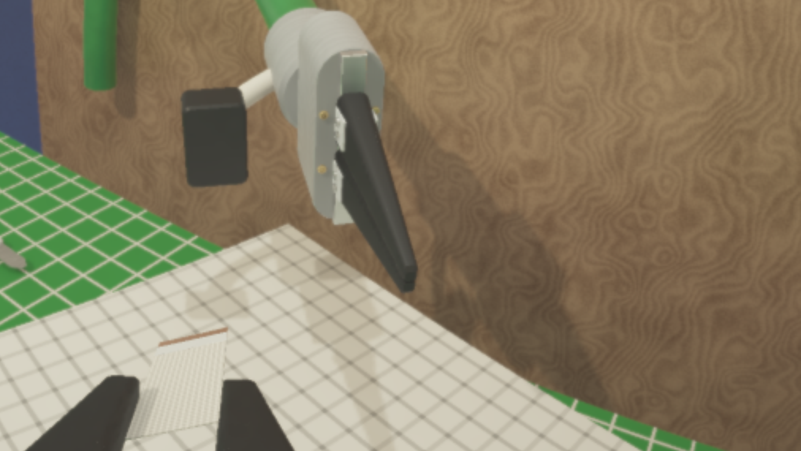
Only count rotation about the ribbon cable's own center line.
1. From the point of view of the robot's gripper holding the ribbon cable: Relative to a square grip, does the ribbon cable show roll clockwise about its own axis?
no

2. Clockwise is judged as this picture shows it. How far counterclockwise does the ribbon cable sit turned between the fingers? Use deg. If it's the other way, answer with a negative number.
15

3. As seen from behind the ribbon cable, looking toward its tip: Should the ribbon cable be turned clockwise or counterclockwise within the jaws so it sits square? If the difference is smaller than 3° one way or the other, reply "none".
clockwise
